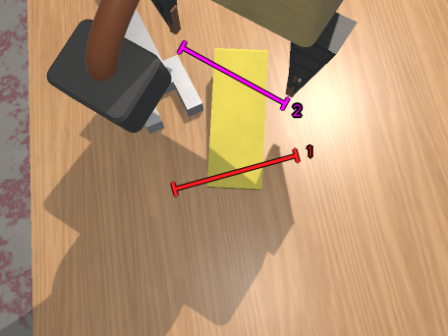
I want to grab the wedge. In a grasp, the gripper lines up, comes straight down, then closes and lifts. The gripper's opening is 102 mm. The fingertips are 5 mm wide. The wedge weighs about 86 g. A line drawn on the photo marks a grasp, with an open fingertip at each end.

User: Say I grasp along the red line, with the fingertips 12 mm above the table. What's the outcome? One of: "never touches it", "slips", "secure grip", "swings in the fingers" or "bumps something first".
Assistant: never touches it
